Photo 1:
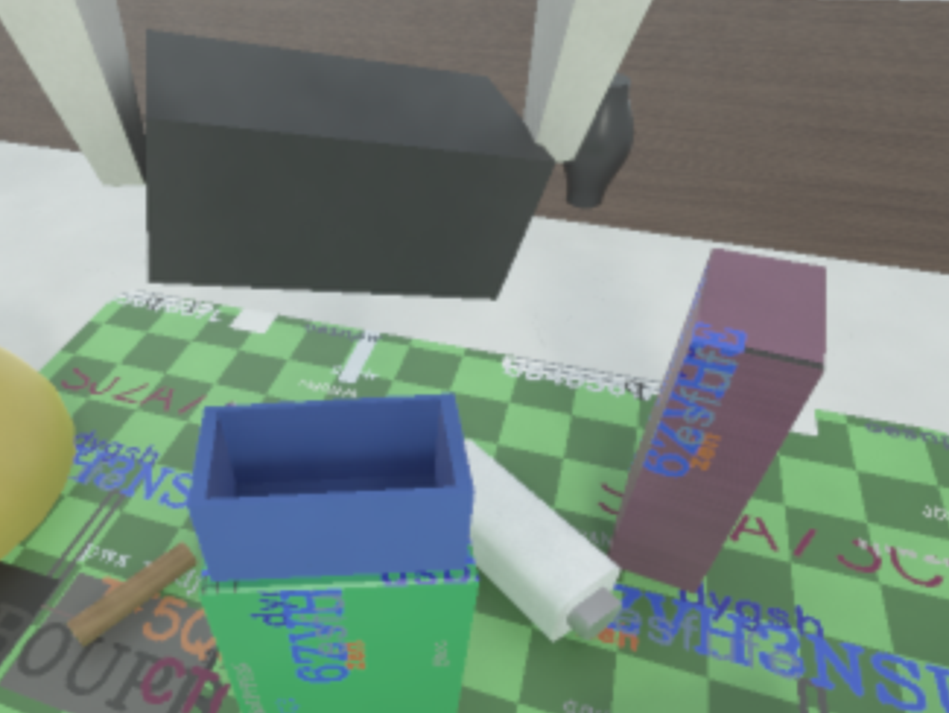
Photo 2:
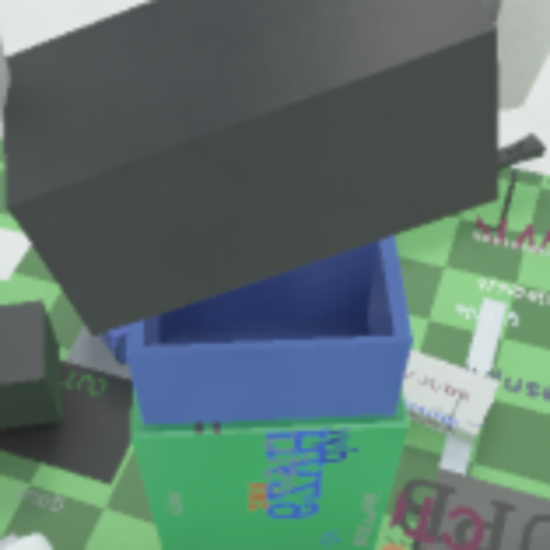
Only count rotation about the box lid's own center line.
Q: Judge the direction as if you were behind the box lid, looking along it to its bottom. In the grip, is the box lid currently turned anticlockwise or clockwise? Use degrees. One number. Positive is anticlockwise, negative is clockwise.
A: 9
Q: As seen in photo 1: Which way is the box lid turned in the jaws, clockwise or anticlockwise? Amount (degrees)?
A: 9 degrees anticlockwise
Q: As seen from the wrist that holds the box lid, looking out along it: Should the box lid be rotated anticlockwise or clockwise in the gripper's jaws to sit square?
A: clockwise
